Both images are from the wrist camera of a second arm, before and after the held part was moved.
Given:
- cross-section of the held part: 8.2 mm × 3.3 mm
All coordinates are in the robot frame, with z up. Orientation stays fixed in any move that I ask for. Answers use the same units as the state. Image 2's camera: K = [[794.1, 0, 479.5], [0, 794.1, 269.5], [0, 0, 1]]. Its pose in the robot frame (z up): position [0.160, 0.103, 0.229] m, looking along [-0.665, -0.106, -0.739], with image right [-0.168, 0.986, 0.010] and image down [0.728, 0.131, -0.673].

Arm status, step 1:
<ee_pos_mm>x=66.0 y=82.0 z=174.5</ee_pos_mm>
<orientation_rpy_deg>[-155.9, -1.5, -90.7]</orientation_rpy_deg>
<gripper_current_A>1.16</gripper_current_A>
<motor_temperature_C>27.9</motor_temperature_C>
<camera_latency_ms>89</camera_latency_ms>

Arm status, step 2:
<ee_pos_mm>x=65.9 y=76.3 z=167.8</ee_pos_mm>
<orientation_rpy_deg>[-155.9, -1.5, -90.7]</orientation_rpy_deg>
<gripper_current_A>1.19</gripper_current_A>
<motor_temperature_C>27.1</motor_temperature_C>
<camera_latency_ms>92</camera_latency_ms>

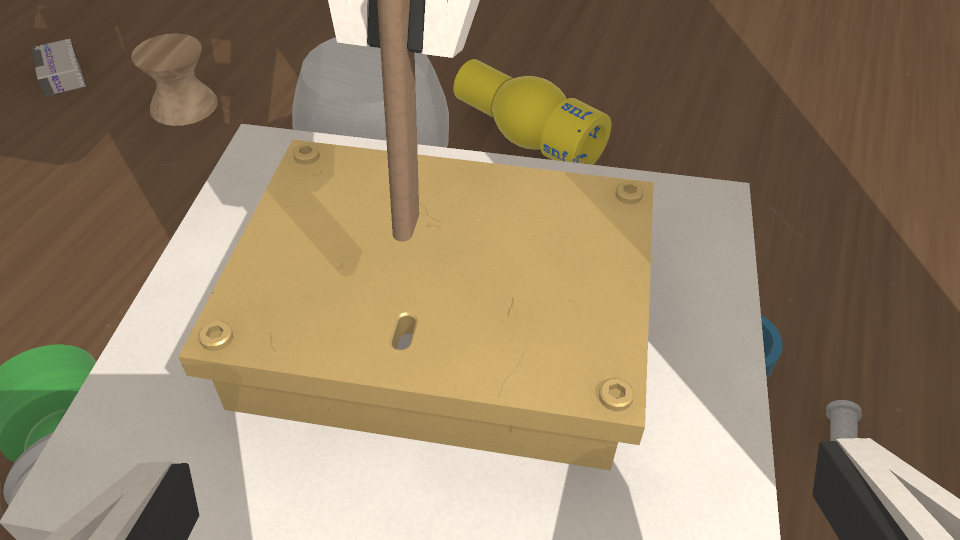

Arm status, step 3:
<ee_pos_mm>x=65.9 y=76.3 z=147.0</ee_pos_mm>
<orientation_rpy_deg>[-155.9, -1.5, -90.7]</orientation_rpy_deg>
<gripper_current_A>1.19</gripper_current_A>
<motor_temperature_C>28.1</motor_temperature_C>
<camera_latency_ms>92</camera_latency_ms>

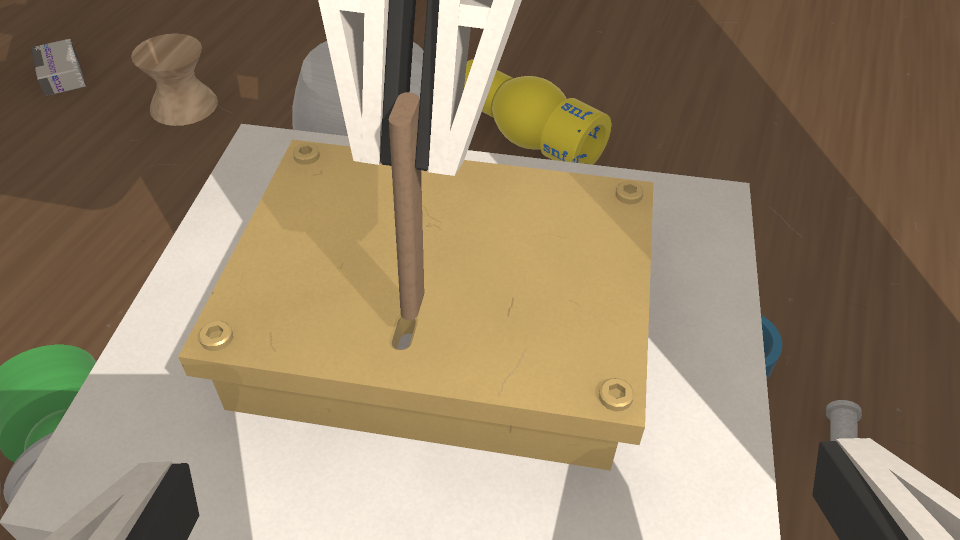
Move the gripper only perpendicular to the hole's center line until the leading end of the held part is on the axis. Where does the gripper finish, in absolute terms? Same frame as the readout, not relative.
x=66.4 y=74.2 z=147.0
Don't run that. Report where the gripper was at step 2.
x=65.9 y=76.3 z=167.8
